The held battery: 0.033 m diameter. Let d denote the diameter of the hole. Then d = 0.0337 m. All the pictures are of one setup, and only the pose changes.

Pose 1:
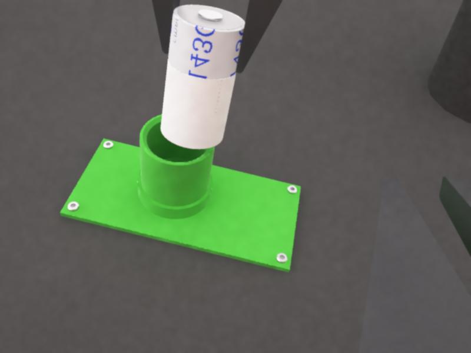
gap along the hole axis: 6.8 mm

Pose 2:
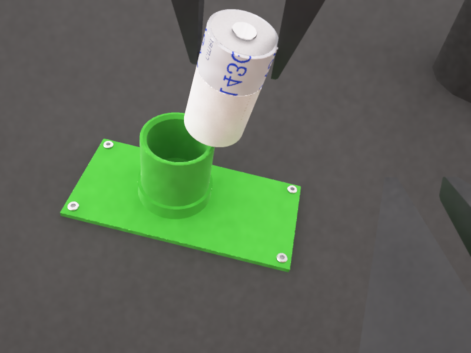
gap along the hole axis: 6.2 mm
